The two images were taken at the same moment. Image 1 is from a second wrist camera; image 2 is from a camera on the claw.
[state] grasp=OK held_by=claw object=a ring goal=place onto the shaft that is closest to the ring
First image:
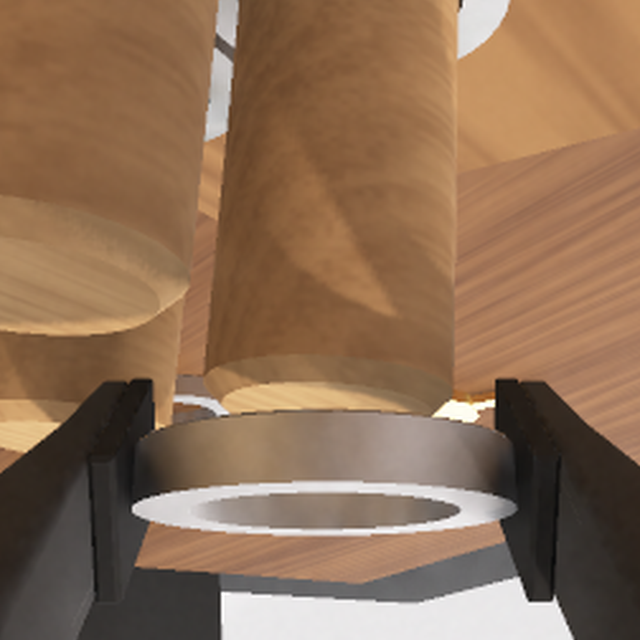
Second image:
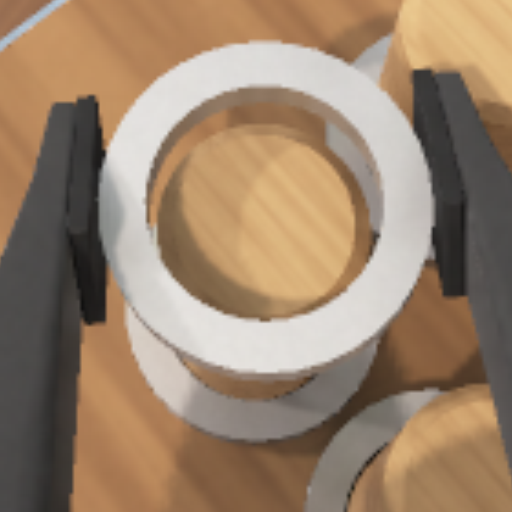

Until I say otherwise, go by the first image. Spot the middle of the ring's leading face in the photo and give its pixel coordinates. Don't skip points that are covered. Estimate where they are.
[324, 450]
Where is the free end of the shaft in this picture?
[326, 410]
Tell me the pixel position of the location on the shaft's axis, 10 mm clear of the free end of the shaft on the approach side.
[321, 511]
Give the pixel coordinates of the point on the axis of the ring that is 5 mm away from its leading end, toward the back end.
[324, 501]
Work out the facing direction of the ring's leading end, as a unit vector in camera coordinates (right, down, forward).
[0.00, -0.94, 0.33]
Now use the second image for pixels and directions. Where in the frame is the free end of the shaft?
[264, 223]
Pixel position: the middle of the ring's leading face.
[265, 213]
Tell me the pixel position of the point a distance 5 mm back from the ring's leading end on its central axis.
[264, 201]
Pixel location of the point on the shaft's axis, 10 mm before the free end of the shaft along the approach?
[266, 200]
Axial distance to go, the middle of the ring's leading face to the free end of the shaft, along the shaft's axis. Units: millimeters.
4.1 mm
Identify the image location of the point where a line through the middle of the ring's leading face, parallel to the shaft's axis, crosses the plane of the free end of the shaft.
[264, 222]
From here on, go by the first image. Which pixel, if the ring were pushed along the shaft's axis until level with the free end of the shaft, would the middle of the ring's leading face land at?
[326, 410]
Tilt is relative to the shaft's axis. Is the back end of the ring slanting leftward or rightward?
It slants rightward.
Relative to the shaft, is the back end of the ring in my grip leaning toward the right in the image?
Yes
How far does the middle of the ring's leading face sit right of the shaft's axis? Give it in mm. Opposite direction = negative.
0.0
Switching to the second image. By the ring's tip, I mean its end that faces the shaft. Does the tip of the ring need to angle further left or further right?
Further left
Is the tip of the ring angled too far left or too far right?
Too far right
